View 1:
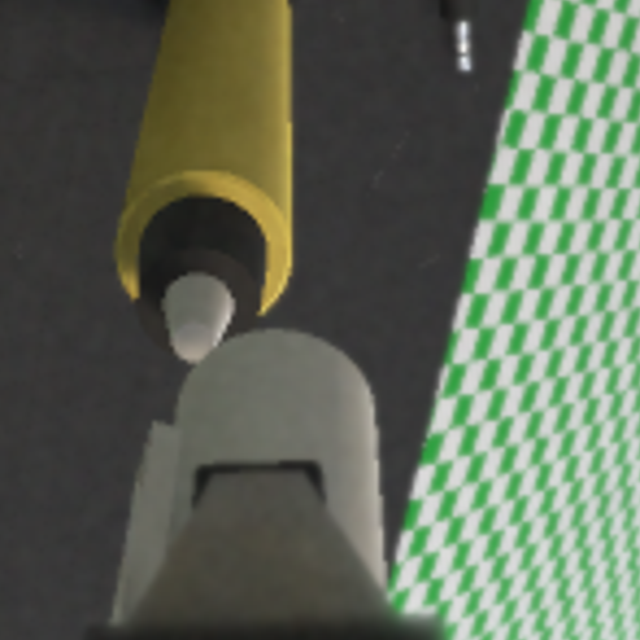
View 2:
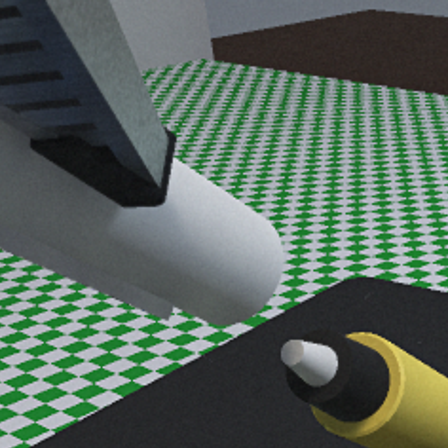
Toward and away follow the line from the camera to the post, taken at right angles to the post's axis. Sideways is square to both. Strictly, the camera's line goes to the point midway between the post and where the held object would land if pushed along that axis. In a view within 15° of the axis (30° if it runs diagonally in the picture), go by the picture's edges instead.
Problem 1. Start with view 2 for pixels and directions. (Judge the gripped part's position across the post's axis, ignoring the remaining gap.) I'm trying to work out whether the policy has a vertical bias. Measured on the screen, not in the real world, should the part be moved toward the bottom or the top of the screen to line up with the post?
Bottom
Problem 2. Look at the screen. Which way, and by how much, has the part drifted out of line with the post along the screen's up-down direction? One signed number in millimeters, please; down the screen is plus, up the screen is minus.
-7 mm
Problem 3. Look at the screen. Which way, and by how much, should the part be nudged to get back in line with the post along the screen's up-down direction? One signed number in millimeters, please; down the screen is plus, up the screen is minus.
+7 mm
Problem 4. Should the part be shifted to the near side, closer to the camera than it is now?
Yes
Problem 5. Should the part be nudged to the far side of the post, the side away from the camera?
No
